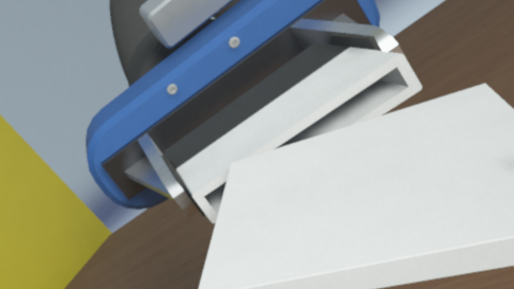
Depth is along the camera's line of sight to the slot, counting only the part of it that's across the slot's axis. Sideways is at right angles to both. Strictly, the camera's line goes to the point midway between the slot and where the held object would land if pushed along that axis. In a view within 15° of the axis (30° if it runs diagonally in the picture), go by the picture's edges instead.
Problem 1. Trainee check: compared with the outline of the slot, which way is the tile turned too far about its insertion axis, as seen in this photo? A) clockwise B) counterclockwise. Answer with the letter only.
A

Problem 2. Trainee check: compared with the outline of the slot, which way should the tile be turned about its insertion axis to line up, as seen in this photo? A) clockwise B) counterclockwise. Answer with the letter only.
B

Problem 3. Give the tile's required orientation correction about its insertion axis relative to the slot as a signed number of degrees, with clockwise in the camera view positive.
-13°

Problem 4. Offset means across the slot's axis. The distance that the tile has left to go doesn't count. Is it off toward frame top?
Yes

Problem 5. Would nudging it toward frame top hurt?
Yes

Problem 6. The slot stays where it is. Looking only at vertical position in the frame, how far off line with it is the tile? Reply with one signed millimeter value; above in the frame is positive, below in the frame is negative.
+8 mm

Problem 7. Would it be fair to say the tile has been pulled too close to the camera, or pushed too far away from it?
pushed

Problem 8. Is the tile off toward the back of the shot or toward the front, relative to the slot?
Toward the back

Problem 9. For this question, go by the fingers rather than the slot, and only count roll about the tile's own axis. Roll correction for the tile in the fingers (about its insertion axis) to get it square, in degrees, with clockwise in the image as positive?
-14°

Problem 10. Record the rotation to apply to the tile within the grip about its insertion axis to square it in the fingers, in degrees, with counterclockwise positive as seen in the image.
+14°

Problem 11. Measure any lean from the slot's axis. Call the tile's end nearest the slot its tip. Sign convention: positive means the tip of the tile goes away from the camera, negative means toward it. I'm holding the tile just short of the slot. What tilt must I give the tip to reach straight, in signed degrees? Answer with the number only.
-13

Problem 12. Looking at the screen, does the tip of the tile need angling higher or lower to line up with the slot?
Lower

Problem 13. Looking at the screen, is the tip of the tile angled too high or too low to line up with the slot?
Too high

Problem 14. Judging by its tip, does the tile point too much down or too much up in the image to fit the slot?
up
